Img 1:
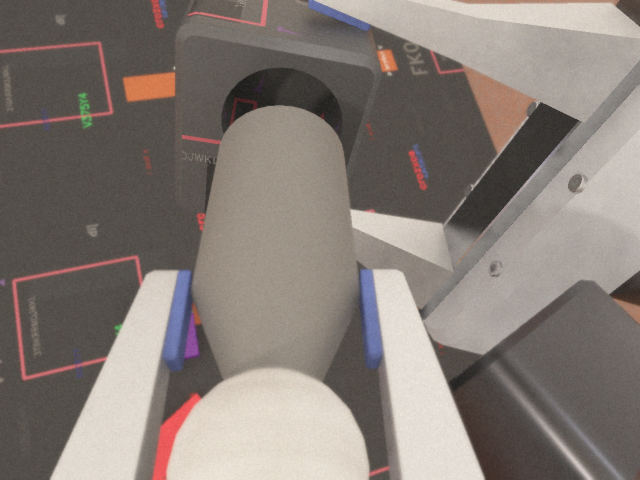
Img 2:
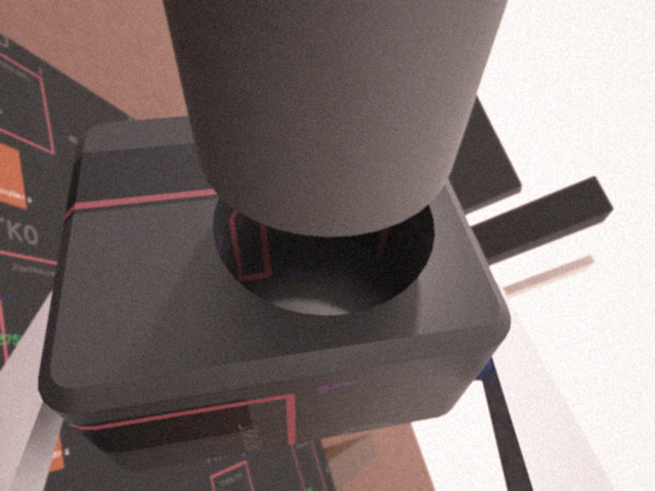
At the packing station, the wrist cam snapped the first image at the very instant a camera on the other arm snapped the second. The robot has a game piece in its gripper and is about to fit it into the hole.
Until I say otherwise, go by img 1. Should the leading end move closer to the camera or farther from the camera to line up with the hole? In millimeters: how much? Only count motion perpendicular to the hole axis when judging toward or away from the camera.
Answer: Closer, 1 mm

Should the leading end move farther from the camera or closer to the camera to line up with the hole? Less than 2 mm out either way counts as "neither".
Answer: neither

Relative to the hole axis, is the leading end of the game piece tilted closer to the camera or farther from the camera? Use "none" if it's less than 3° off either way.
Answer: none
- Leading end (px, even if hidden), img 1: (281, 160)
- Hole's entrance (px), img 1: (282, 125)
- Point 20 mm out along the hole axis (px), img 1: (280, 179)
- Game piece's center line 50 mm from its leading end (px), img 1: (273, 376)
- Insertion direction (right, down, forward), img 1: [-0.03, -0.71, 0.71]
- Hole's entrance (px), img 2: (324, 217)
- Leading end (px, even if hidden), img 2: (325, 140)
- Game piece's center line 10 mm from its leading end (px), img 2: (330, 52)
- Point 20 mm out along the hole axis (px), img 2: (333, 78)
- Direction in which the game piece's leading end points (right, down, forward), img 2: [-0.03, 0.60, 0.80]
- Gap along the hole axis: 13 mm
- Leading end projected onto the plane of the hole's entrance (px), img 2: (320, 219)
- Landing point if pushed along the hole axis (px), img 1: (282, 127)
